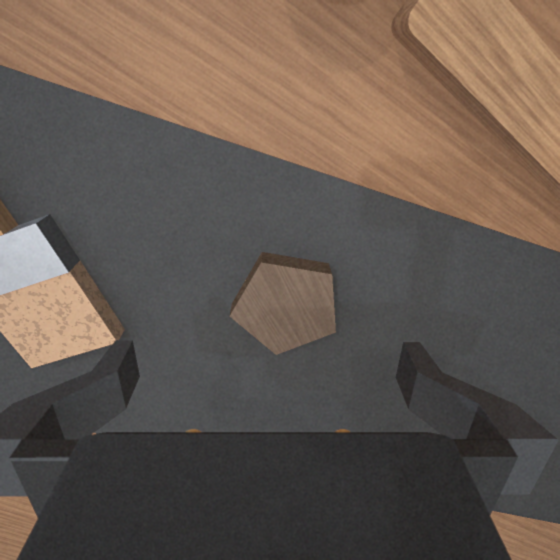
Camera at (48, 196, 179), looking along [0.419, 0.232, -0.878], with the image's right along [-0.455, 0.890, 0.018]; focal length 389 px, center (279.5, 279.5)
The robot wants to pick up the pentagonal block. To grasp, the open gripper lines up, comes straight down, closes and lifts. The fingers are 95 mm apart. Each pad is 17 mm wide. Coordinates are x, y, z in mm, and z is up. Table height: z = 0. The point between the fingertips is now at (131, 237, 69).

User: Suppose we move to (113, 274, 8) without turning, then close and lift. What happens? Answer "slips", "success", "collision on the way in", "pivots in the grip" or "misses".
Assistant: collision on the way in

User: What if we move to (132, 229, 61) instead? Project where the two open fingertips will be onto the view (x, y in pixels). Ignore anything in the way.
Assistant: (123, 339) and (376, 341)

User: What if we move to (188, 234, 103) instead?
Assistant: (51, 535) and (326, 533)
